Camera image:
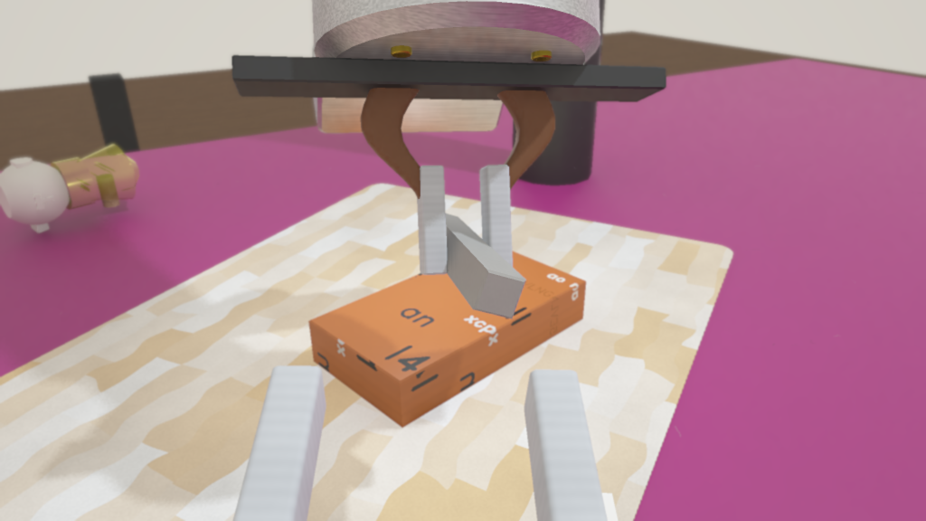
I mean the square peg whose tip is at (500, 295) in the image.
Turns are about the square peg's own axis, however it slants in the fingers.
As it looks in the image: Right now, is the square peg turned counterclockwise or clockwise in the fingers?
clockwise
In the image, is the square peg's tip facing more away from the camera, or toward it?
toward
